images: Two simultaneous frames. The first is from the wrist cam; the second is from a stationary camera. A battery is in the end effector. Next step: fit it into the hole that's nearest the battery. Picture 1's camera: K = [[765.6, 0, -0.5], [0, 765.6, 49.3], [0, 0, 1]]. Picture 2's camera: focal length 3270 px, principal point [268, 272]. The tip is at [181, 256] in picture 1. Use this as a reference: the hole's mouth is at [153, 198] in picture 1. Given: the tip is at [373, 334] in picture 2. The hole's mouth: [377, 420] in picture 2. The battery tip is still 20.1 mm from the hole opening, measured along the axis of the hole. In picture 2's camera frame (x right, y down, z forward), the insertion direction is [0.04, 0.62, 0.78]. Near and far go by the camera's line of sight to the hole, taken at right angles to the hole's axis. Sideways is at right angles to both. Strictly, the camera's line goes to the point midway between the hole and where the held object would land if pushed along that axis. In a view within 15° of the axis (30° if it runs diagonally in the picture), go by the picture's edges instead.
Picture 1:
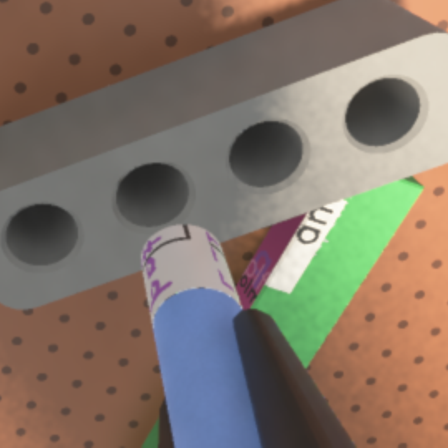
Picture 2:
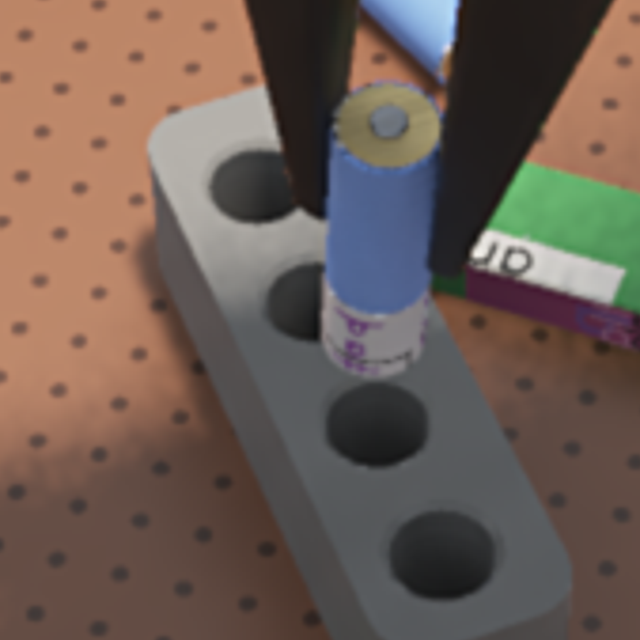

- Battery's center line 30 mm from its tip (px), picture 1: [216, 392]
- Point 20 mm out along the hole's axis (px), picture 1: [180, 257]
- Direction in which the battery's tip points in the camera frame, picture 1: [0.05, -0.40, 0.92]
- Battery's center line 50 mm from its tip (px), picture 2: [389, 125]
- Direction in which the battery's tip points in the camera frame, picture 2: [-0.01, 0.54, 0.84]
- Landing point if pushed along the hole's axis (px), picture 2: [374, 419]
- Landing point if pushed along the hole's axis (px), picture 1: [154, 196]
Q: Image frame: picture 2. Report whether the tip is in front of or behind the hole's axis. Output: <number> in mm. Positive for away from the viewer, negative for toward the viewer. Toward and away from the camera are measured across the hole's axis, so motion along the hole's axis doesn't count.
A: 0.1
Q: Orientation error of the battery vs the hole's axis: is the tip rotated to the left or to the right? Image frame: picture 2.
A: Left
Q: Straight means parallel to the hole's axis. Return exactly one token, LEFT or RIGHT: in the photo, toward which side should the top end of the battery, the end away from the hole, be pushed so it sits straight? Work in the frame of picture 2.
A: LEFT
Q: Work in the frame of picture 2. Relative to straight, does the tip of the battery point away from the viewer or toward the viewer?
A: away
